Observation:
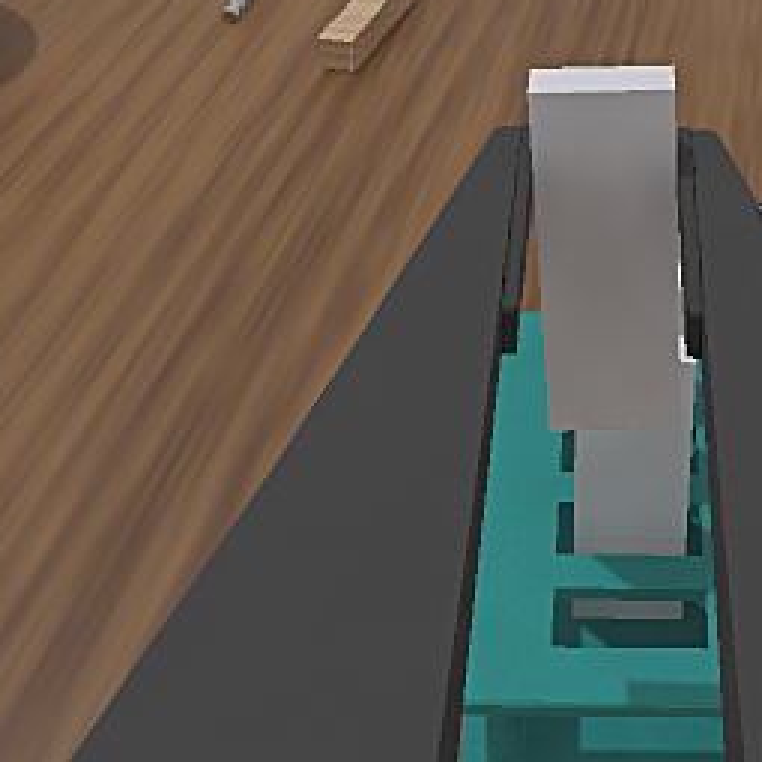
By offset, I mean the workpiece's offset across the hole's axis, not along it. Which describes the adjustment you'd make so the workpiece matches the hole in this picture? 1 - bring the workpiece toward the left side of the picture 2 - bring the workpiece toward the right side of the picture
2

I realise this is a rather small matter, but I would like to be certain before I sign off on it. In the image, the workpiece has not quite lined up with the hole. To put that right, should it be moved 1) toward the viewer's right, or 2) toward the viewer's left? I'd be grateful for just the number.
1

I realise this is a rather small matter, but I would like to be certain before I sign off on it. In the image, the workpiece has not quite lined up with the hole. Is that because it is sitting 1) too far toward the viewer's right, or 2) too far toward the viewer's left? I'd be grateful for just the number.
2

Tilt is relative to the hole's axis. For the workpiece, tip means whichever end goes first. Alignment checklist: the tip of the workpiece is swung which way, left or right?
right

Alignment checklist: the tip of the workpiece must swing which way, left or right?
left

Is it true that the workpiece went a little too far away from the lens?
No

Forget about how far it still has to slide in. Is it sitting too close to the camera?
Yes

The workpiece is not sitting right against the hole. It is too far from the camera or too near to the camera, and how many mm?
Too near to the camera, by 2.6 mm.
